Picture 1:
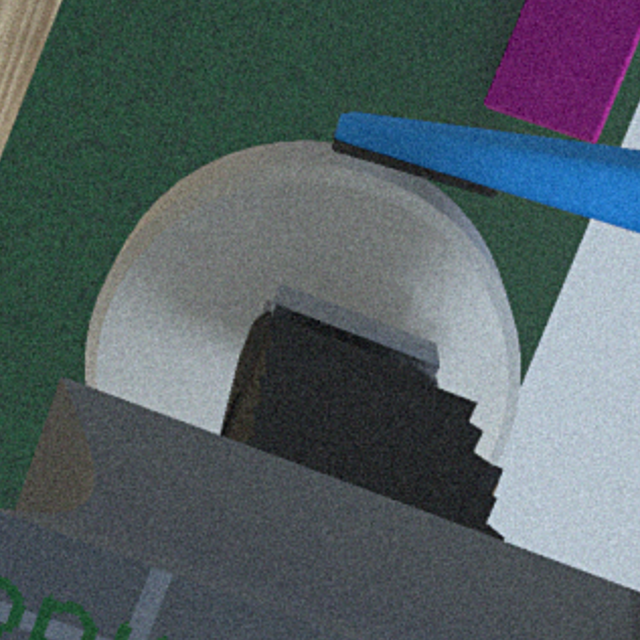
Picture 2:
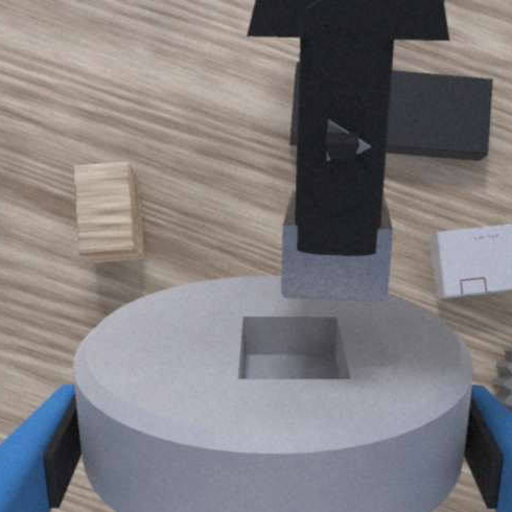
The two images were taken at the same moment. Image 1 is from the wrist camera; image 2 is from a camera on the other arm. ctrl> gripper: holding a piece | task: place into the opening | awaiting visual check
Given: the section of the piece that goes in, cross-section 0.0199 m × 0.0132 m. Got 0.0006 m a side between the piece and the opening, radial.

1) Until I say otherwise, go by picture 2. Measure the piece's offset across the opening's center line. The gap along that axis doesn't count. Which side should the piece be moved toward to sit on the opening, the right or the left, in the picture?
left

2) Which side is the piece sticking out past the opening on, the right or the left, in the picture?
right

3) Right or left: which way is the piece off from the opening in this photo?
It's off to the right.

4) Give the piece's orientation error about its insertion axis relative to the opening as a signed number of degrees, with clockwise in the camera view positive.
5°

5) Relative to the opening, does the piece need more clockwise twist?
No.

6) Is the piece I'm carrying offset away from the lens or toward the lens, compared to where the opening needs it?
It's offset away from the lens.

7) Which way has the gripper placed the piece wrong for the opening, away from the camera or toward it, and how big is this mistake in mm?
Away from the camera, 0.9 mm.
